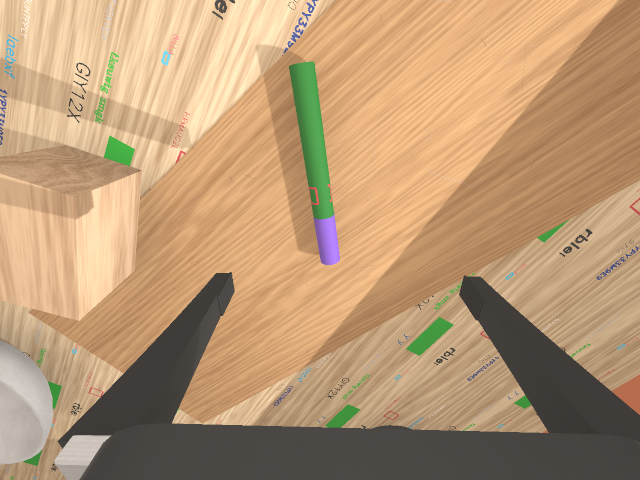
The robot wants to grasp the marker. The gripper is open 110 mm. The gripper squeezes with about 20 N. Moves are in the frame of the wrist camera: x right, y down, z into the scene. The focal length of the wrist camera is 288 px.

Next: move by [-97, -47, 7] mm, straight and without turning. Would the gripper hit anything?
No.

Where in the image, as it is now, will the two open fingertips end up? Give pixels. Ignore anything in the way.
[47, 188] and [261, 190]

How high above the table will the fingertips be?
74 mm

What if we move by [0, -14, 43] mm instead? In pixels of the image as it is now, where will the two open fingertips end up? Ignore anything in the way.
[253, 250] and [427, 252]

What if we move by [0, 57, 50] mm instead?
[256, 356] and [423, 359]

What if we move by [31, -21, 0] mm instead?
[296, 239] and [525, 241]

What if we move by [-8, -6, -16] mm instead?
[203, 272] and [459, 276]

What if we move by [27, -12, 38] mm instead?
[294, 253] and [473, 256]

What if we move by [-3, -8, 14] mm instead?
[236, 262] and [442, 264]

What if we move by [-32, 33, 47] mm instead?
[205, 322] and [375, 325]

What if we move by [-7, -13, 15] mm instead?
[229, 252] and [434, 255]
